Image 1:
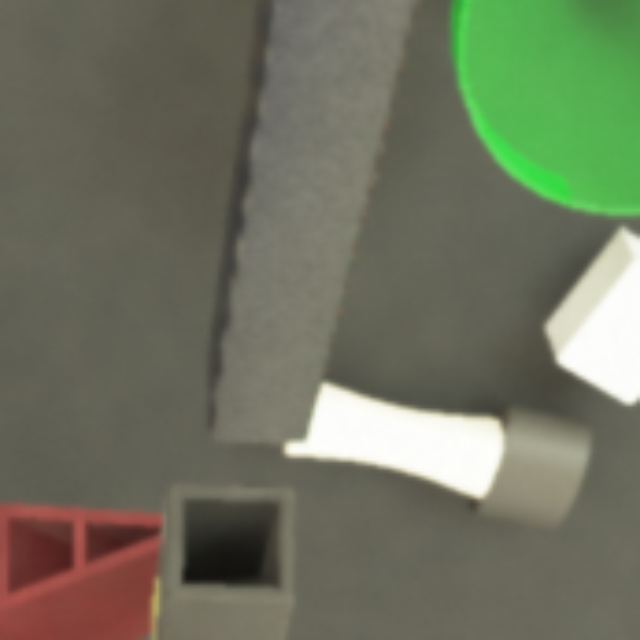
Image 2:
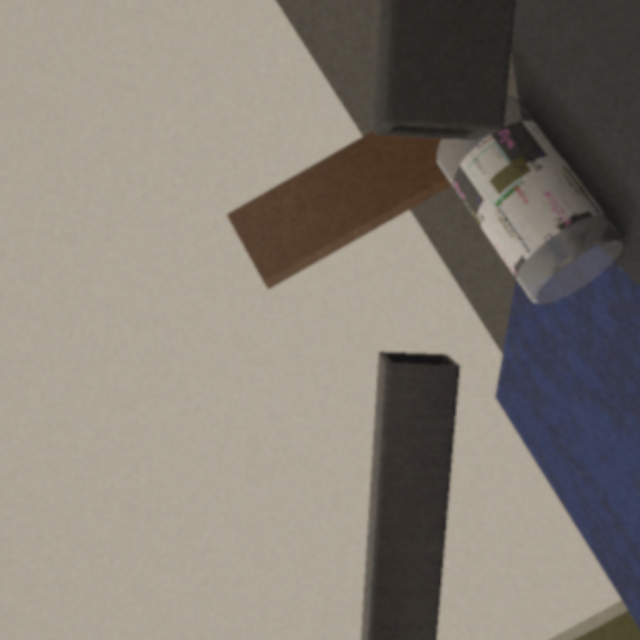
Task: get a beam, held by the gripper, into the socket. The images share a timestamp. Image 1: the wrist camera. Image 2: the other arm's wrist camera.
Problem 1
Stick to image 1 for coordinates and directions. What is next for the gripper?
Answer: It's lined up and straight, so push it straight in.
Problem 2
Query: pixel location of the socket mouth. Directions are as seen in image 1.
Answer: (230, 540)
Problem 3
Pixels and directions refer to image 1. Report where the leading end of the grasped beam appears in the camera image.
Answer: (257, 398)
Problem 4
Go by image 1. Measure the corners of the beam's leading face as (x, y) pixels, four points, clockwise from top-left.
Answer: (207, 353), (307, 357), (309, 445), (206, 441)
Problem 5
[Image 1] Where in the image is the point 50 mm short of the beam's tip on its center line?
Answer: (328, 28)
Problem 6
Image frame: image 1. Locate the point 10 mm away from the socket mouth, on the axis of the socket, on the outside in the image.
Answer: (238, 497)
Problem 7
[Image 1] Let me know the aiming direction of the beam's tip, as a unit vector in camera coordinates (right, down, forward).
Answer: [-0.03, 0.42, 0.91]
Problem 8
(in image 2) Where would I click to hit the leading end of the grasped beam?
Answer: (417, 358)
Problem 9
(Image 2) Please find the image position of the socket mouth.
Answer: (434, 132)
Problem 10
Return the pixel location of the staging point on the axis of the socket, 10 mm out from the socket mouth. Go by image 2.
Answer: (428, 211)
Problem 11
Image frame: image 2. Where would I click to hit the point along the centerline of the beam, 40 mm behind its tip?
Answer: (398, 622)
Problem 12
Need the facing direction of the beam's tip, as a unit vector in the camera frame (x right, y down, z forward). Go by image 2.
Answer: [0.05, -0.97, -0.22]
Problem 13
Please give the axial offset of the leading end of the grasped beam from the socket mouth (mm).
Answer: 29.8 mm
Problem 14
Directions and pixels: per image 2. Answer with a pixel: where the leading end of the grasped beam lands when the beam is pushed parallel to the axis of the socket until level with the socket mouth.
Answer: (434, 132)
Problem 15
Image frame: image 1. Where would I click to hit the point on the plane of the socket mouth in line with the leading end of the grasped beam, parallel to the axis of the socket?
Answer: (230, 540)
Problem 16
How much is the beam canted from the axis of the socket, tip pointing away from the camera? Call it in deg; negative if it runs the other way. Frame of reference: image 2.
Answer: 0
